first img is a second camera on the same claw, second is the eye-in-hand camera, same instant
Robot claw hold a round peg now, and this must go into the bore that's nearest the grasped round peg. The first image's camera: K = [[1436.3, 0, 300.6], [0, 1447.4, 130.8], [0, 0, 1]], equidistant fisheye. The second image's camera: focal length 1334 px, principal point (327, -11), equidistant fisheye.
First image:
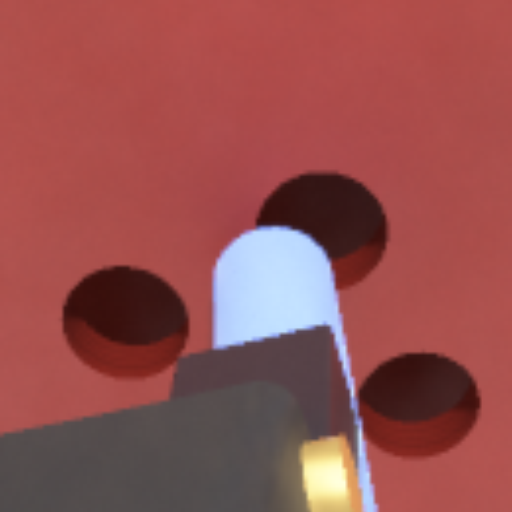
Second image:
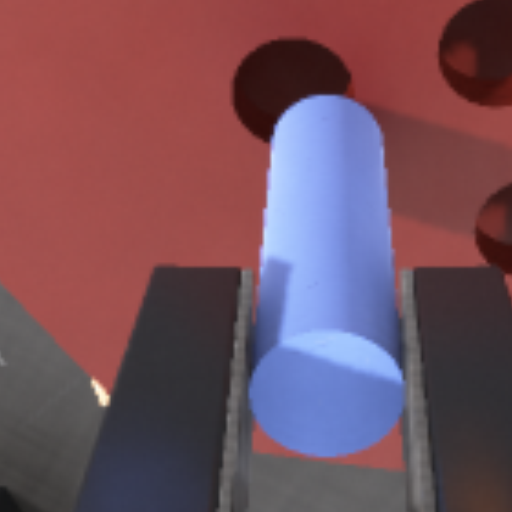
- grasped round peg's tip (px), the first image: (273, 282)
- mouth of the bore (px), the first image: (321, 233)
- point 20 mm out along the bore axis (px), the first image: (325, 341)
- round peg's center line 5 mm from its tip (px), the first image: (275, 306)
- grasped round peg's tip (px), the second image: (327, 145)
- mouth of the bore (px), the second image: (292, 94)
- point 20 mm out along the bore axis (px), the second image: (287, 194)
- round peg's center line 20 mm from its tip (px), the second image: (327, 239)
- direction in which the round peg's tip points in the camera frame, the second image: [0.00, -0.30, 0.95]
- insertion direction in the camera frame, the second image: [0.00, -0.36, 0.93]
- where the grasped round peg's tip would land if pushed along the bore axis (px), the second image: (327, 143)
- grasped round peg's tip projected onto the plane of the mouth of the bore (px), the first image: (273, 279)
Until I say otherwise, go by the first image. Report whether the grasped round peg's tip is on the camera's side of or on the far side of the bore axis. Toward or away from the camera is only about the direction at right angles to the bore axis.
far side
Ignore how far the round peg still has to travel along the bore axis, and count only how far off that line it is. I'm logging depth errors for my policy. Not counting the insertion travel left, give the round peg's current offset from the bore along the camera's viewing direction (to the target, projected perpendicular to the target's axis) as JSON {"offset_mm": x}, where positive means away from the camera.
{"offset_mm": 4.7}
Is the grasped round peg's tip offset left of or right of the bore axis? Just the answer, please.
left
